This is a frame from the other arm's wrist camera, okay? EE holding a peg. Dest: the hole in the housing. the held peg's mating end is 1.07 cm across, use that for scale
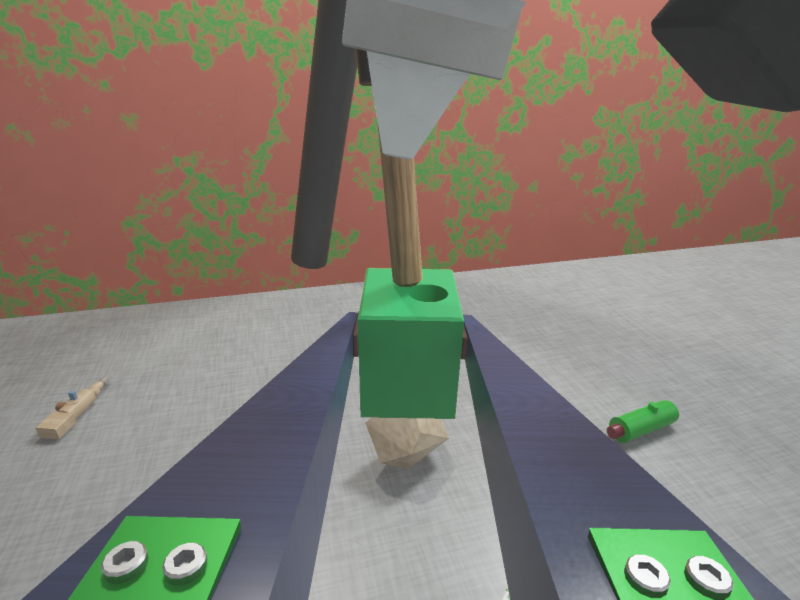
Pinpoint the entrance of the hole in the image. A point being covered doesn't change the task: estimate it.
(428, 292)
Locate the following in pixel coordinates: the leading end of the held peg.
(407, 283)
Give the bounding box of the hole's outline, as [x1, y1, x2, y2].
[408, 284, 448, 302]
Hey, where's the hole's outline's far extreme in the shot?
(428, 284)
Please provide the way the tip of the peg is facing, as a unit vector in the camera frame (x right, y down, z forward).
[0.09, 0.94, 0.34]
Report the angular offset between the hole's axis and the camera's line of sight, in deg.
64 degrees
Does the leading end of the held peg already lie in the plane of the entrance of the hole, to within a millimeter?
Yes
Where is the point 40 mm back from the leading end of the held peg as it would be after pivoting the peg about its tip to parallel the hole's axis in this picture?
(411, 170)
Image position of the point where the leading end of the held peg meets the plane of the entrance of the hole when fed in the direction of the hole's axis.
(407, 285)
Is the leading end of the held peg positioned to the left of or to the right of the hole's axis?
Left
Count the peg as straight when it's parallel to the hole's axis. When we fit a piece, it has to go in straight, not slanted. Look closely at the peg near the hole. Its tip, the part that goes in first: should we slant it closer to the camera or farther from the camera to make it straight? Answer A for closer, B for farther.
B
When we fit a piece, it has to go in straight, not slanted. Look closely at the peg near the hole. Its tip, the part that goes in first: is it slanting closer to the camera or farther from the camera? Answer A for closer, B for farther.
A
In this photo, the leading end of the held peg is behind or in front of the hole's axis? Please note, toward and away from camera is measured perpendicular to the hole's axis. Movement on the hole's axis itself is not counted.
Behind
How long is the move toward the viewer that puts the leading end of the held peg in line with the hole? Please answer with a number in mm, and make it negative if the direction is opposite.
+5.2
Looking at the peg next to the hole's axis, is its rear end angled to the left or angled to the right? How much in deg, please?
Left, 6 degrees
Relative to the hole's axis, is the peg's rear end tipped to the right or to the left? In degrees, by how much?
Left, 6 degrees
